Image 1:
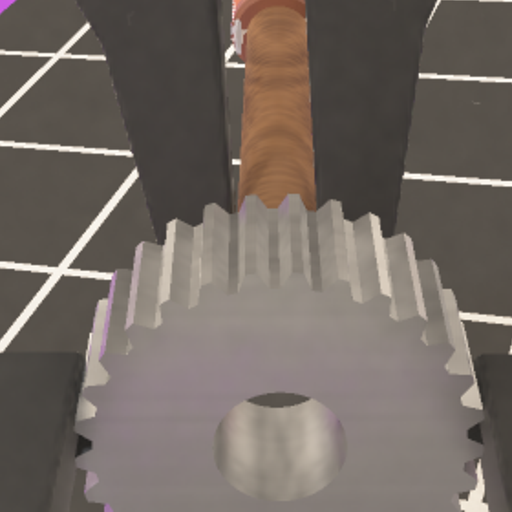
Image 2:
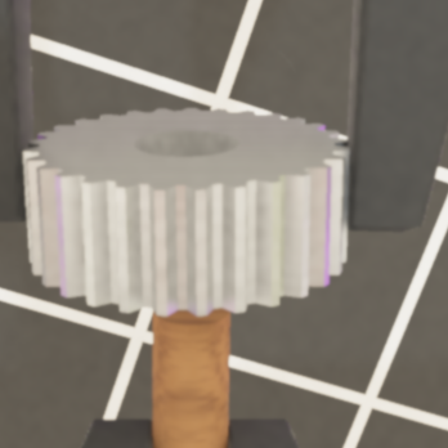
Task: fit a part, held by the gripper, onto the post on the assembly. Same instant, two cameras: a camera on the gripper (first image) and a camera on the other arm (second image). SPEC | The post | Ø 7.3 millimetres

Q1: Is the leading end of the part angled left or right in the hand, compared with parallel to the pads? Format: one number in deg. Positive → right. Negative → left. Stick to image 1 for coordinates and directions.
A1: -1
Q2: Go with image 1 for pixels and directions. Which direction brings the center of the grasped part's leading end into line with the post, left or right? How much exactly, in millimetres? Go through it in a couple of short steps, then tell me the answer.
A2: Leading end at (277,357), post at (276,349)
Gap along the axis ≈ 7.4 mm
Pushed straight on, it lands at (277,297)
Its miss has a component of 0.5 px right
Scale that way ≈ 12.98 px/mm
Offset = 0.5 / 12.98 = 0.0 mm
So: 0.0 mm
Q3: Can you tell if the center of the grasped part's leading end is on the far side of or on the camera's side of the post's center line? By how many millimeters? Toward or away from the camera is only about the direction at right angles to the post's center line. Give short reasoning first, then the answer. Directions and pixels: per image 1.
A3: Image 1: leading end at (277,357), post at (276,349)
Image 2: leading end at (188,251), post at (191,308)
Let g be the gap along the axis, d the offset away from image 1's camera, and s the offset to the right in image 1
s ≈ 0.0 mm
In image 1 it looks 0.6 mm out along the axis: 0.59 g + 0.8 d = 0.6
In image 2 it looks 4.9 mm out along the axis: 0.92 g + 0.4 d + 0.02 s = 4.9
Solving: g = 7.4 mm, d = -4.7 mm
So: 4.7 mm to the camera's side
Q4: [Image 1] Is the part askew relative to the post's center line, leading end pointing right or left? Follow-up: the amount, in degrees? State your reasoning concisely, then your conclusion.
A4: Leading end at (277,357)
10 mm back along its center line: (280,451)
If it were straight, that would be at (276,451)
The difference has a component of 3.1 px right
At about 15.32 px/mm, that's 3.1 / 15.32 = 0.2 mm
Its back end leans asin(0.2 / 10) = 1° that way, so its leading end points left
So: 1 deg left
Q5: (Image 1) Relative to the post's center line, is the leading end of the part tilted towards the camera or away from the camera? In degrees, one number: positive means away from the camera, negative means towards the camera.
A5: 0
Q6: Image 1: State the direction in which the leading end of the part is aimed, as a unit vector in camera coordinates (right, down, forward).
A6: [-0.01, -0.38, 0.93]
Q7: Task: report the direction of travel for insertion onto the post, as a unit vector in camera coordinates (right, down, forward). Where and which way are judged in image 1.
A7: [0.01, -0.38, 0.92]
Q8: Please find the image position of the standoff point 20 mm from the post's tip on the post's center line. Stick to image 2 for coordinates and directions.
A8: (193,97)
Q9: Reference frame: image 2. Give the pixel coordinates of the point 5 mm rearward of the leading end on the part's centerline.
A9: (187,196)
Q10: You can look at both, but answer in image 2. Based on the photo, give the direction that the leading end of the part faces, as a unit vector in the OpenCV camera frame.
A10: [0.01, 0.96, 0.28]
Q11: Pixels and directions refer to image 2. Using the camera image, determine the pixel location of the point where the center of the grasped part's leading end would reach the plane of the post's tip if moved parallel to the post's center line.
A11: (187,330)
